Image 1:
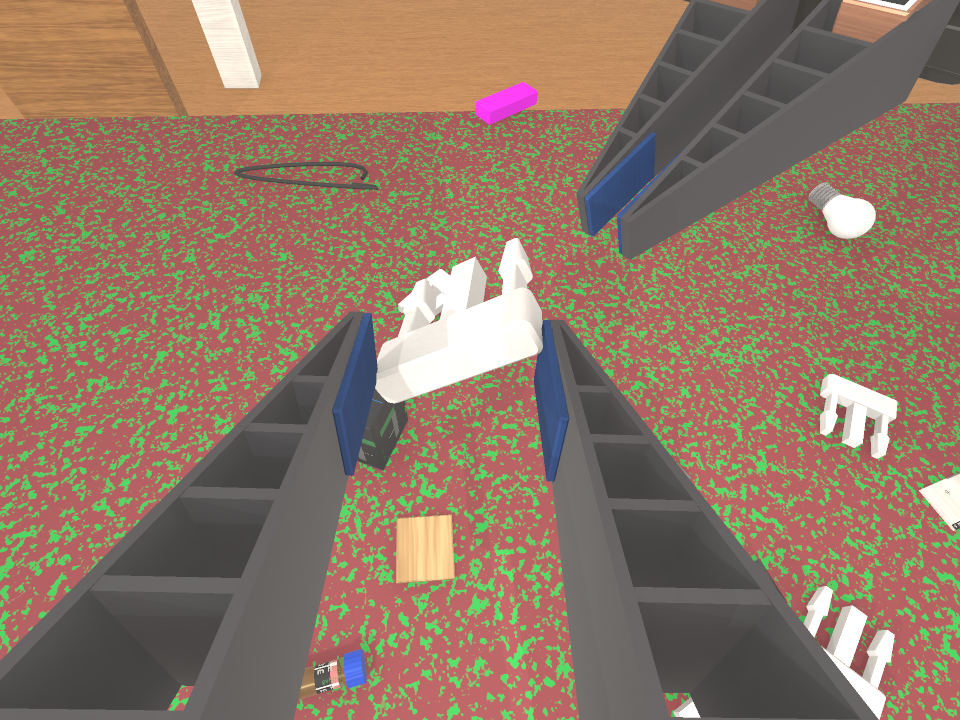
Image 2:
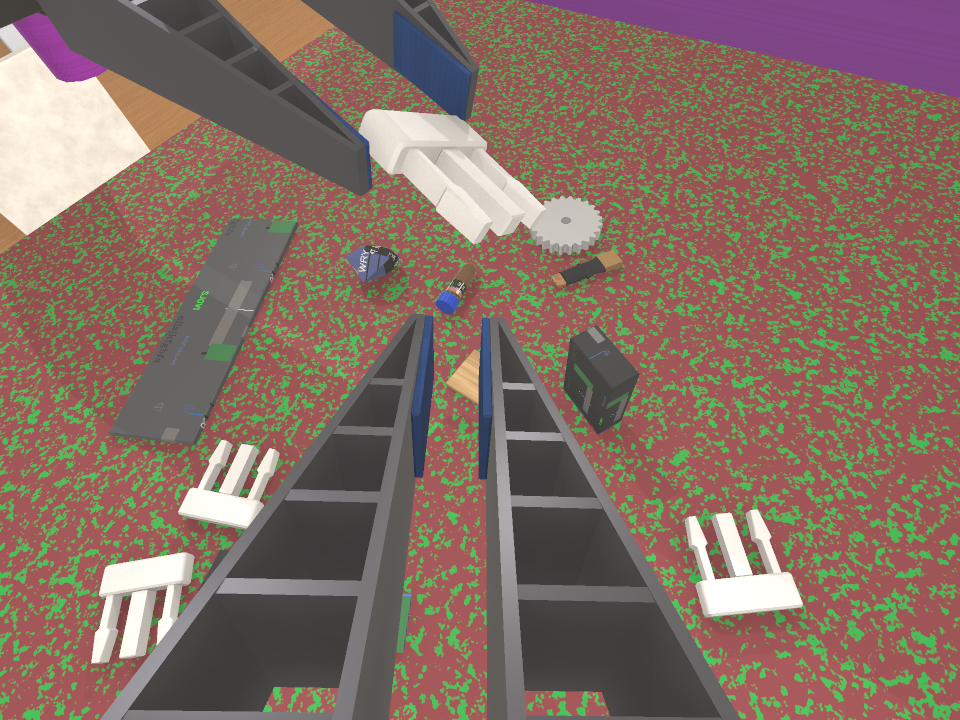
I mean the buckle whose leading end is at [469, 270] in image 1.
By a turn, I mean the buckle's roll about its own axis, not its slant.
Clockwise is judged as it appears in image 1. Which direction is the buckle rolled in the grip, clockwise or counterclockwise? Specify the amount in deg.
30.9° counterclockwise
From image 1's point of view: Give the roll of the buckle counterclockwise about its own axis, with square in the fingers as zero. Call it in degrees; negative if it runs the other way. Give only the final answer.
30.9
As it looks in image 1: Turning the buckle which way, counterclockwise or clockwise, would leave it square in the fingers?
clockwise
